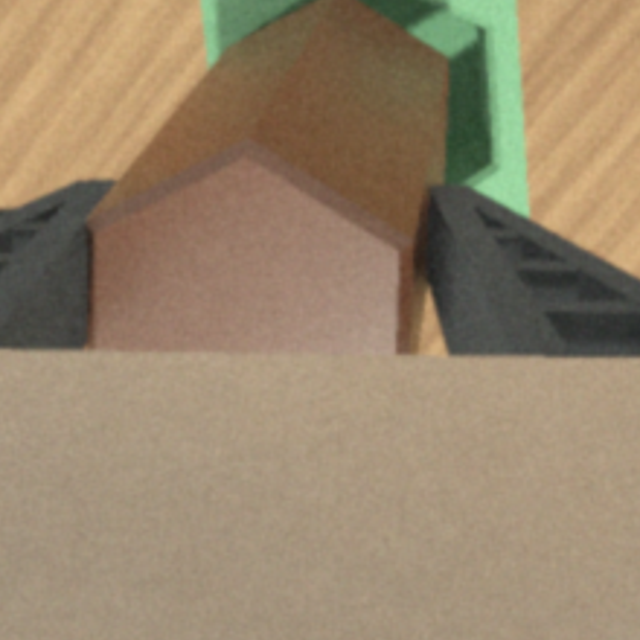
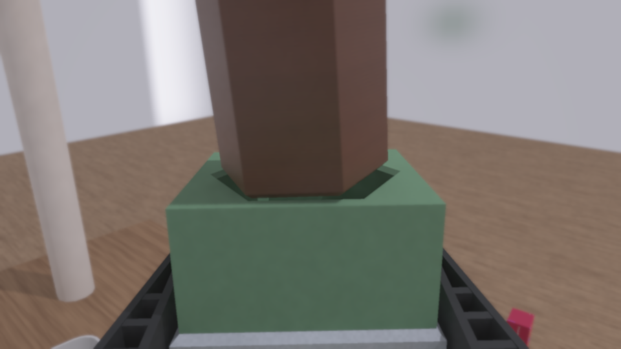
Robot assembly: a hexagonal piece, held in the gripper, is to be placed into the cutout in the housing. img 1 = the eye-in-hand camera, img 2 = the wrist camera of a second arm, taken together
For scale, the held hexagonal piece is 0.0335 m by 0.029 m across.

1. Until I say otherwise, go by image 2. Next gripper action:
Swing the hexagonal piece's rear end 4 degrees right and 5 degrees farther from the camera, pivoting on its tip. Twist it 6 degrees counterclockwise, as seen from its rear end. Shift the hexagonal piece 4.0 mm farther from the camera. Then push it straight in.
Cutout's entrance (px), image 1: (367, 108)
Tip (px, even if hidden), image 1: (336, 111)
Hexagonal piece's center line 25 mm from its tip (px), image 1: (314, 164)
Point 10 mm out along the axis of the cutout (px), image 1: (367, 131)
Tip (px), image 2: (303, 169)
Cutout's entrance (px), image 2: (305, 172)
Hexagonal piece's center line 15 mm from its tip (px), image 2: (297, 95)
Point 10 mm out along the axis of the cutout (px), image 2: (304, 125)
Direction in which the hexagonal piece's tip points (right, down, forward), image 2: [0.08, 0.93, 0.36]
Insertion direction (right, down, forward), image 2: [0.01, 0.96, 0.28]
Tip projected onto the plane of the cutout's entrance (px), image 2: (303, 178)
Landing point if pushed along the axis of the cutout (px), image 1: (336, 107)
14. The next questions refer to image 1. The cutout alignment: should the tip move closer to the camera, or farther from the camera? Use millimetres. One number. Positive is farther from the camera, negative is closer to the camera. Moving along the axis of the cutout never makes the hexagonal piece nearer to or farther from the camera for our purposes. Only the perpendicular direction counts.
0.0
